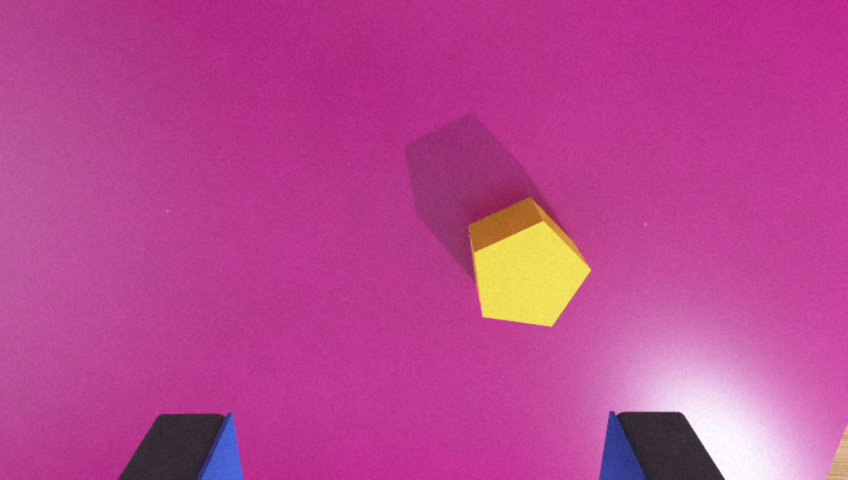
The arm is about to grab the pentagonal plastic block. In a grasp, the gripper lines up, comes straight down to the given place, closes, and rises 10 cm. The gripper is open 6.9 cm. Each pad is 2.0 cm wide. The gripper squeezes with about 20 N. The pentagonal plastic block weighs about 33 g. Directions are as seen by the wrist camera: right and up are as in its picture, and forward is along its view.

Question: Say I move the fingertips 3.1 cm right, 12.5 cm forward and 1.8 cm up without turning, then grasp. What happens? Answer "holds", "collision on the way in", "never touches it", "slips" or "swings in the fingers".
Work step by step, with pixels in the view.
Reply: Open fingertips: (413, 295) and (581, 295)
Their height above the table: 1.5 cm
Way in: clear.
The fingers overlap it by 1.3 cm from their tips.
Width at the pads: 3.6 cm
Once gripped, the pads press on it about 20° from head-on.
Weight: about 33 g
Center of mass: (522, 263), 1.3 cm horizontally from the middle of where it's gripped
The pads can hold that.
Answer: holds
